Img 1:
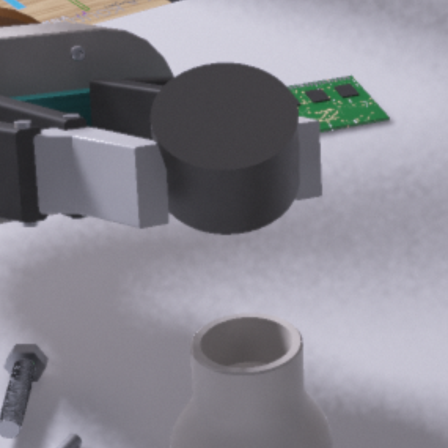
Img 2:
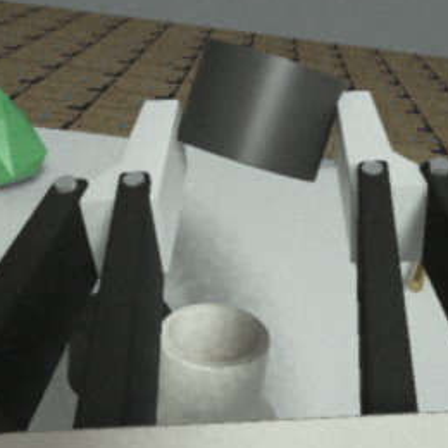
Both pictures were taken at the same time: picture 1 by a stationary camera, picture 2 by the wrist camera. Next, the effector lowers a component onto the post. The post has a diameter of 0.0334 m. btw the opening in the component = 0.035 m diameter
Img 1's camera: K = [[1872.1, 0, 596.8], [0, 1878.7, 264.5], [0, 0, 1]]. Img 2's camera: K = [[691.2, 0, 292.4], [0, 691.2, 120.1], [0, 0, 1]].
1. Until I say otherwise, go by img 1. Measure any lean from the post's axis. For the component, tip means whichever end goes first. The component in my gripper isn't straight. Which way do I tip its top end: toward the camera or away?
Away from the camera.

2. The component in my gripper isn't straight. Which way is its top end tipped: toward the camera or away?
Toward the camera.
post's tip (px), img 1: (246, 342)
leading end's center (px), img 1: (228, 181)
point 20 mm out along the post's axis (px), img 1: (243, 285)
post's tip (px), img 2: (214, 333)
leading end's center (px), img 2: (245, 160)
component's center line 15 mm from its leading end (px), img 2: (261, 107)
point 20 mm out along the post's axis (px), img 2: (221, 273)
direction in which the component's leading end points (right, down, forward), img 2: [-0.30, 0.95, -0.02]
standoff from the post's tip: 55.6 mm
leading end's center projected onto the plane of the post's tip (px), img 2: (224, 336)
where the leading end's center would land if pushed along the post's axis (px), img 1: (237, 344)

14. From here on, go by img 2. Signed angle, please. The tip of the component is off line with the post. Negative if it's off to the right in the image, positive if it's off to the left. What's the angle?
11.0°

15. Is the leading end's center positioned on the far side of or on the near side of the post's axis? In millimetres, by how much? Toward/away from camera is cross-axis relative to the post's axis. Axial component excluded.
0.9 mm to the near side

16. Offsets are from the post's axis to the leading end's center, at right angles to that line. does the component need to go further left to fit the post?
yes

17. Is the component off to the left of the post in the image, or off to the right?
It's off to the right.
